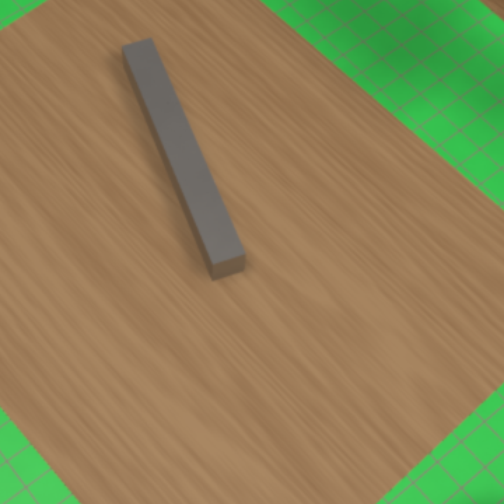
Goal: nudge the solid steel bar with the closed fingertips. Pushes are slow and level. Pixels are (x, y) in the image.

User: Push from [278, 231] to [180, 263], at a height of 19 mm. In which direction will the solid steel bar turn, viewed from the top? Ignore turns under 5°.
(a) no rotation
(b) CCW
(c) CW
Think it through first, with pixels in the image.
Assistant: In the image, it goes mostly left.
The center of mass is at [180, 153]. Projected to the push's height, it's at [180, 148].
The push's line passes below the center of mass.
Pushing left, below the center of mass, turns it clockwise.
Answer: c
